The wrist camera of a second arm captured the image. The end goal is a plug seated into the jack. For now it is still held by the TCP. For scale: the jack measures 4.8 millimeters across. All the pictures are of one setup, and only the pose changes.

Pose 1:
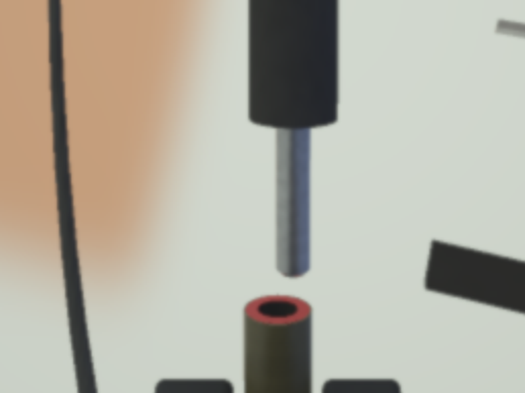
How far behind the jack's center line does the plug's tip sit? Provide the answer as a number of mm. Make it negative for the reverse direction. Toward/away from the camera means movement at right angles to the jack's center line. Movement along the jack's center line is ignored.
-0.3
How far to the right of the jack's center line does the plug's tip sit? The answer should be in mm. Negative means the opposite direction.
1.8
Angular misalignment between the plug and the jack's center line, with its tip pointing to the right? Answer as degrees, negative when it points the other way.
0
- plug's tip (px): (293, 273)
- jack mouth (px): (277, 309)

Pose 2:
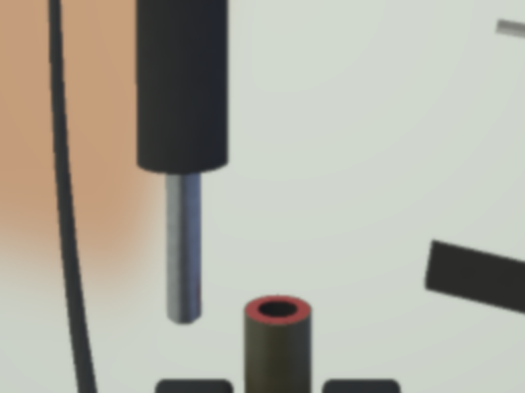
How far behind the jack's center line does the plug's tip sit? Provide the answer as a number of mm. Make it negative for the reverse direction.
-2.4
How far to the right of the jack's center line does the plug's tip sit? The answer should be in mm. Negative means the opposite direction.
-10.7
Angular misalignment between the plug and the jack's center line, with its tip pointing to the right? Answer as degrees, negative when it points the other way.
0
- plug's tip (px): (184, 319)
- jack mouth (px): (277, 309)

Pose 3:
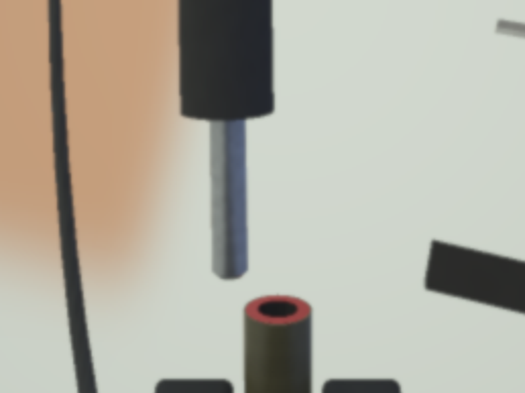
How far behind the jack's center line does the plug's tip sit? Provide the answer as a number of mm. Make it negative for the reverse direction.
-5.3
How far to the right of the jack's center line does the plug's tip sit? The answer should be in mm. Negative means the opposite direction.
-5.3
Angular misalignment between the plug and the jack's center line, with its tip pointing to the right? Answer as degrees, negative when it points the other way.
1
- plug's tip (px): (230, 275)
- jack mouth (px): (277, 309)

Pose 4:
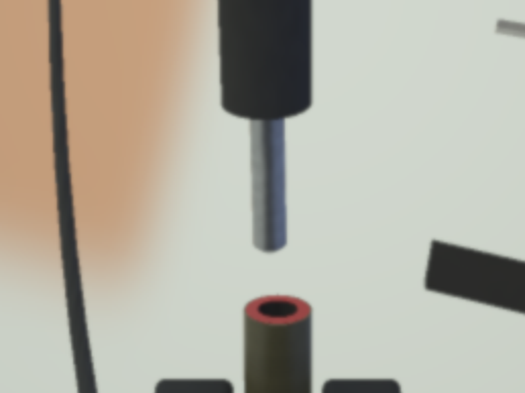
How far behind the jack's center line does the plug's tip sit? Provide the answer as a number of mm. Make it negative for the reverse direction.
0.8
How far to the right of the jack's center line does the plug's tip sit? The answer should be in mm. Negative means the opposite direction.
-0.9
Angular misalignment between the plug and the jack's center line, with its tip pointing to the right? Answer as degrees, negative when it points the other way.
1
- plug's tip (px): (269, 246)
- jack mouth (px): (277, 309)

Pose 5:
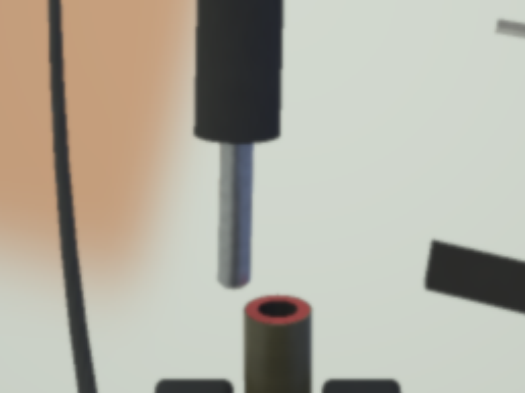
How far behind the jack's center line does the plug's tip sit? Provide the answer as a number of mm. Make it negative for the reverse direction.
2.3
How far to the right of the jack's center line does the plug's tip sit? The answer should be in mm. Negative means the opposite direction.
-5.2
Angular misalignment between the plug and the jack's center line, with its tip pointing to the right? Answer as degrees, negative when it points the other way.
-1
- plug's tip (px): (233, 284)
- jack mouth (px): (277, 309)

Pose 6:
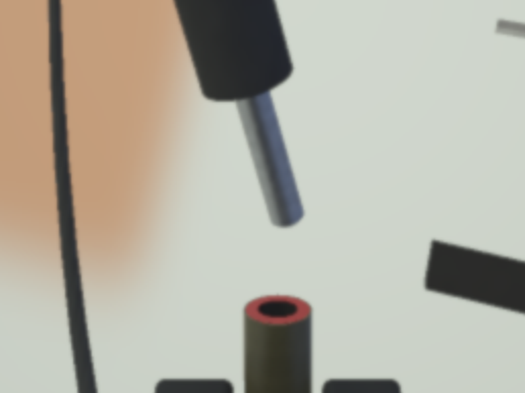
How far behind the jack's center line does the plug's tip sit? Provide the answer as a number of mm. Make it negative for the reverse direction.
-1.6
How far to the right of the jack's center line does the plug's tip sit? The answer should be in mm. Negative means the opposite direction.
1.2
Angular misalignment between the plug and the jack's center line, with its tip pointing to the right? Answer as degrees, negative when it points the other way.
14
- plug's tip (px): (288, 220)
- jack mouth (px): (277, 309)

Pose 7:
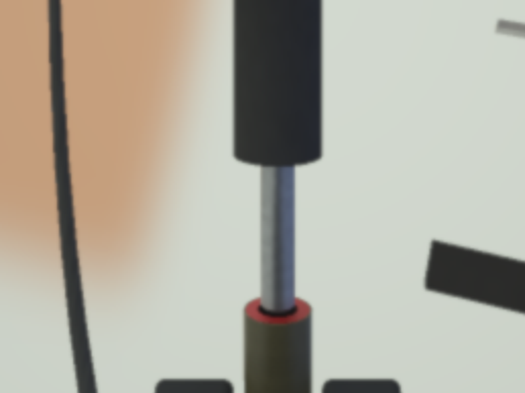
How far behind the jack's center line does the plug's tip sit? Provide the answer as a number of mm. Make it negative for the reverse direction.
0.0
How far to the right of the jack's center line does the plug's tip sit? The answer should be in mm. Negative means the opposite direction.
0.0
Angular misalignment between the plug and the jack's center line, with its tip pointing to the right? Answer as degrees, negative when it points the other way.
0
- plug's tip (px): (277, 307)
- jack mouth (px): (277, 309)

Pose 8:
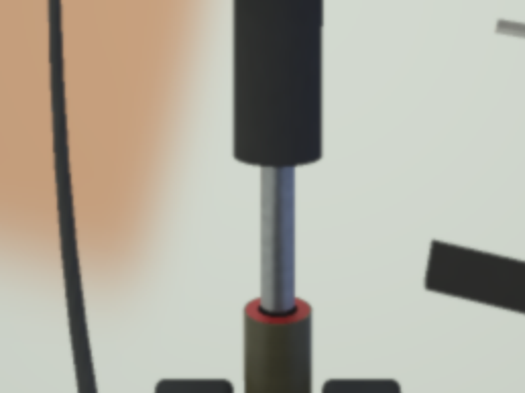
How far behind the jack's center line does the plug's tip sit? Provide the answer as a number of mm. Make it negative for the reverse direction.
-0.2
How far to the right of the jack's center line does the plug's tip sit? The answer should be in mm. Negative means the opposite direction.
0.0
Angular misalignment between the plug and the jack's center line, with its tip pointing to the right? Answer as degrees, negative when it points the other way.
0
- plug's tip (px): (277, 308)
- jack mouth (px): (277, 309)
